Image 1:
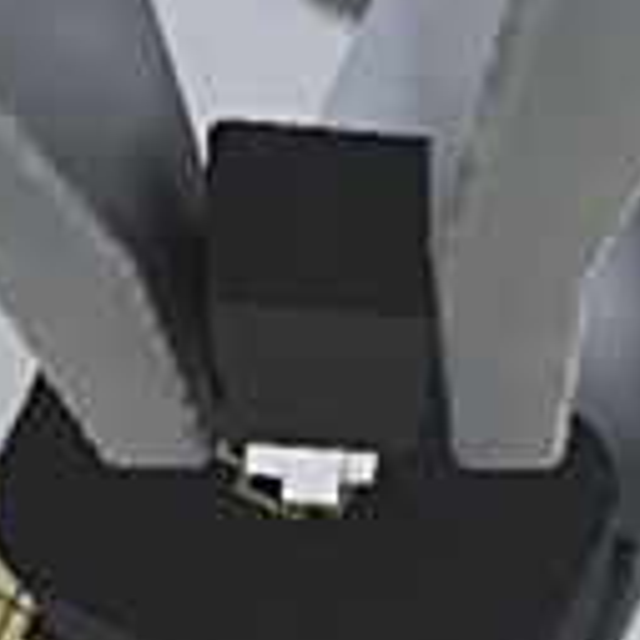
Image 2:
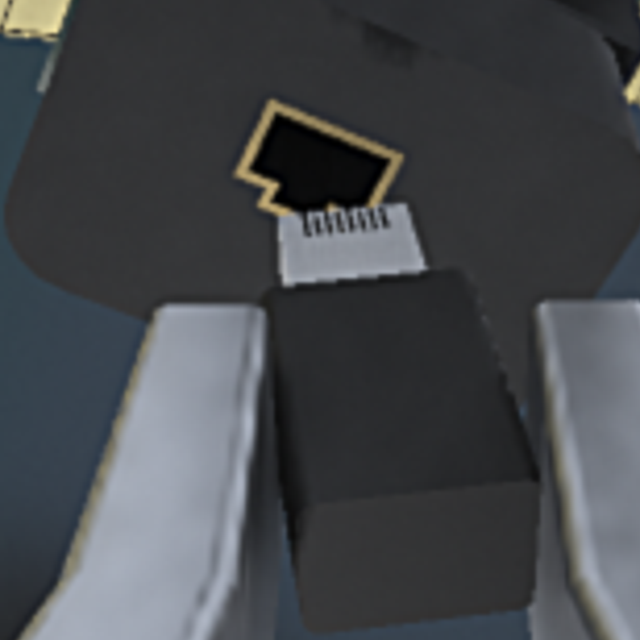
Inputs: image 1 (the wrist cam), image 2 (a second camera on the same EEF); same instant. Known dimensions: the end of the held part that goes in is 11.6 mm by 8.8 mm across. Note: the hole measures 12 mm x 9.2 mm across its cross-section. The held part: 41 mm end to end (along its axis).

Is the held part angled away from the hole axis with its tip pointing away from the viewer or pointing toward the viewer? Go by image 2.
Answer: Toward
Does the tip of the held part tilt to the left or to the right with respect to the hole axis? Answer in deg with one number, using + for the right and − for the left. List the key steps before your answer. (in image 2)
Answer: Tip at (342, 238)
30 mm back along its center line: (395, 453)
If it were straight, that would be at (332, 443)
The difference has a component of 63.4 px to the right
At about 13.23 px/mm, that's 63.4 / 13.23 = 4.8 mm
Its back end leans asin(4.8 / 30) = 9° that way, so its tip points to the left
Final answer: -9
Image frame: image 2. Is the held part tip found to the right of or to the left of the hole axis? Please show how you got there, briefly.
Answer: Tip at (342, 238), hole at (319, 165)
Gap along the axis ≈ 8.2 mm
Pushed straight in, it lands at (344, 195)
Its miss has a component of 27.3 px to the right
Scale that way ≈ 10.49 px/mm
Offset = 27.3 / 10.49 = 2.6 mm
Final answer: Right
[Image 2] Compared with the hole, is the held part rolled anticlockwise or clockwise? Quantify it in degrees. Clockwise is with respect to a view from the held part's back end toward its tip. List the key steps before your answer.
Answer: Across its tip, its midline runs from (279, 245) to (405, 232)
Matched to the hole, that would run from (284, 220) to (398, 256)
So it's rolled about 26° anticlockwise
Final answer: Anticlockwise, 26°
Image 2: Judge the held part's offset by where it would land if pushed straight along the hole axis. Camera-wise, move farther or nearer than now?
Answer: Nearer
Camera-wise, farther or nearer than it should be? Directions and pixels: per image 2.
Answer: Farther
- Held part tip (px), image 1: (309, 442)
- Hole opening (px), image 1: (296, 446)
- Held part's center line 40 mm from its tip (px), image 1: (327, 228)
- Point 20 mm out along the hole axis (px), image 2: (310, 278)
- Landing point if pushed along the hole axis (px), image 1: (320, 479)
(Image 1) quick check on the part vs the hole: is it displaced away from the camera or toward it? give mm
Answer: toward the camera, 3.8 mm
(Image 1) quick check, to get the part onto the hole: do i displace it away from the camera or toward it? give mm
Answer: away from the camera, 3.8 mm
